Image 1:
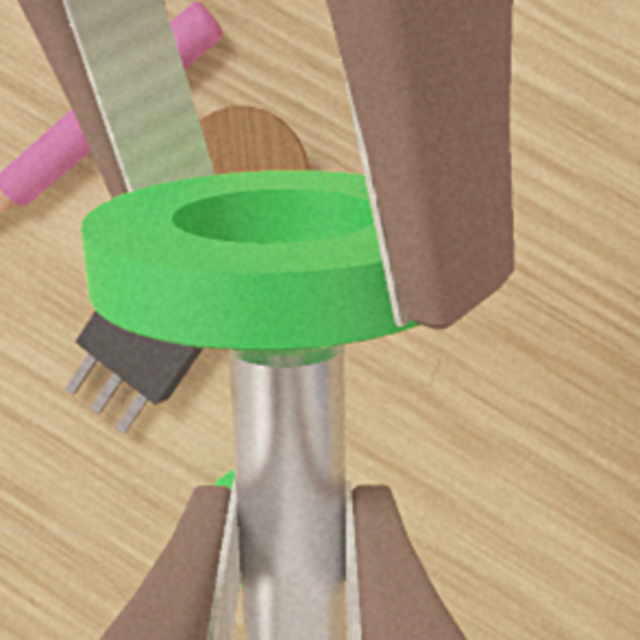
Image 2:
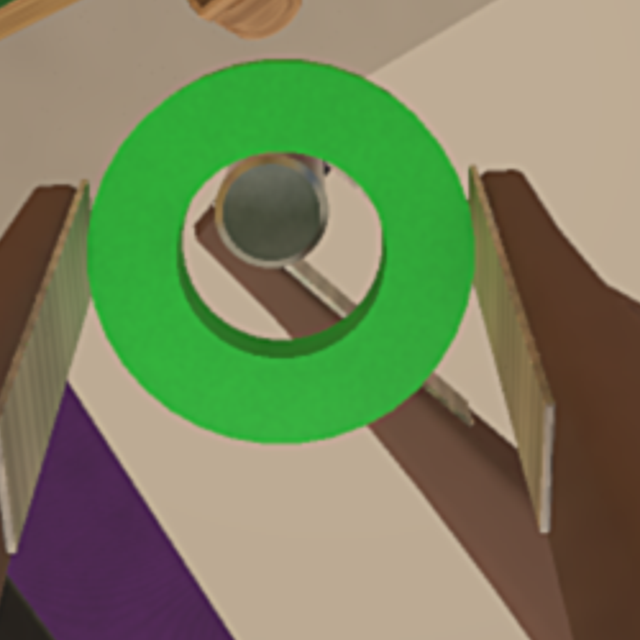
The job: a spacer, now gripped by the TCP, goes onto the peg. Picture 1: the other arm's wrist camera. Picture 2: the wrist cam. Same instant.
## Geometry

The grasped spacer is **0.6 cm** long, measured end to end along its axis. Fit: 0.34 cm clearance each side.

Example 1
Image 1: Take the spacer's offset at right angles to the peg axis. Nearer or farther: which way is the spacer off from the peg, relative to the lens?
Nearer
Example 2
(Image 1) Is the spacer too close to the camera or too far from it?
Too close
